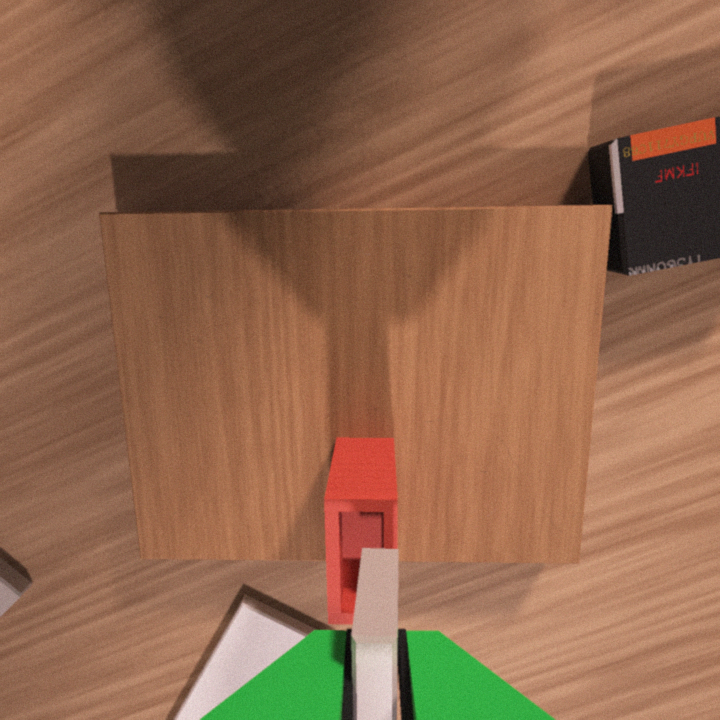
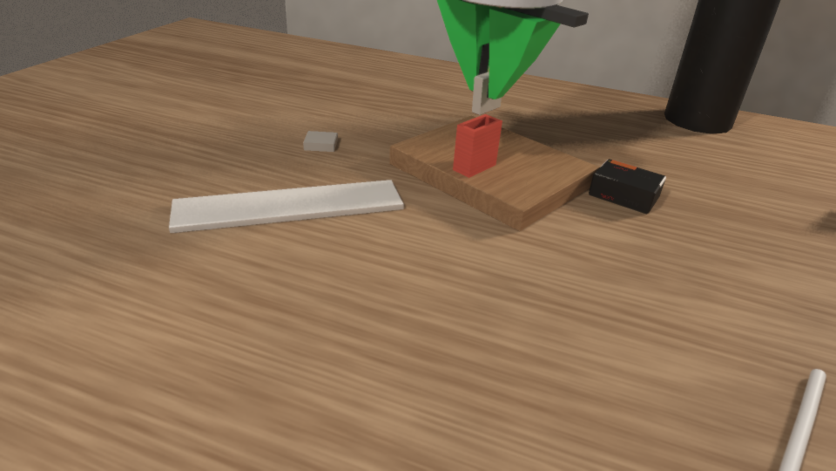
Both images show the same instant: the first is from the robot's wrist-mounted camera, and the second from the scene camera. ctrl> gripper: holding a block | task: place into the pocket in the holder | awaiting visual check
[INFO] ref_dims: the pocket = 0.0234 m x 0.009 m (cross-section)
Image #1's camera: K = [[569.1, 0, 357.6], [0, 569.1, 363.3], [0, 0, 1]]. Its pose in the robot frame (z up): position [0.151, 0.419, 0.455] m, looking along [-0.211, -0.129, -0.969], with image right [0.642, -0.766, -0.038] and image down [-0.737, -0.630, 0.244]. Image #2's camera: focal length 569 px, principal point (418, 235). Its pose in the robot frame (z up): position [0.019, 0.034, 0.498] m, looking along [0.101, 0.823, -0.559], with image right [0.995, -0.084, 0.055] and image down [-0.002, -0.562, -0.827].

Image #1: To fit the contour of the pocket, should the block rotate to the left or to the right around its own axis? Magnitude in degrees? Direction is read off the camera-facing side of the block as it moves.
0 degrees
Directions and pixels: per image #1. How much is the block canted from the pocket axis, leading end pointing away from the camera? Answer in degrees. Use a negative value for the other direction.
-1
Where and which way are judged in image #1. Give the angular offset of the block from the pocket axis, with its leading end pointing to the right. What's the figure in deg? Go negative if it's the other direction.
+2
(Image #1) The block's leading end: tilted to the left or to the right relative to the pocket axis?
Right
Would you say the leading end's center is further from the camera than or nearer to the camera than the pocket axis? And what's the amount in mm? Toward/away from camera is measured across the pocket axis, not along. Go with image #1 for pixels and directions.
0.2 mm further
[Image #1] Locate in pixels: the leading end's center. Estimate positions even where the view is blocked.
(380, 596)
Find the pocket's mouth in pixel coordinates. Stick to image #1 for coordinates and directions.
(361, 563)
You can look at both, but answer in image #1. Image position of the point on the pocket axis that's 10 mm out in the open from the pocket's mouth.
(360, 595)
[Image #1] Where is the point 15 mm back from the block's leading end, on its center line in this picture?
(377, 656)
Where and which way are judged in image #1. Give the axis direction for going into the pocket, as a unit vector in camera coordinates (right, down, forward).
[0.04, -0.24, 0.97]
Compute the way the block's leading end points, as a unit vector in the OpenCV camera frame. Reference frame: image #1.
[0.08, -0.25, 0.96]
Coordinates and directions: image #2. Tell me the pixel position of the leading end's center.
(486, 110)
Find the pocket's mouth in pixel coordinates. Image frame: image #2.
(480, 122)
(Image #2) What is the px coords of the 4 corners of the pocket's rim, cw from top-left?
(463, 124), (485, 116), (496, 120), (474, 129)
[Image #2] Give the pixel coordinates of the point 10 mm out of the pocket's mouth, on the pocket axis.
(481, 108)
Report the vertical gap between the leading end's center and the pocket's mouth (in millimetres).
9.7
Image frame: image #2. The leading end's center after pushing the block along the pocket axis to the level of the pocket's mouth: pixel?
(484, 124)
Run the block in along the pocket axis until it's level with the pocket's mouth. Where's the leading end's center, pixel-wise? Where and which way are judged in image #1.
(380, 565)
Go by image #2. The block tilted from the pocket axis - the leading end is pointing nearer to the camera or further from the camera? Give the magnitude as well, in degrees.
1 degree nearer
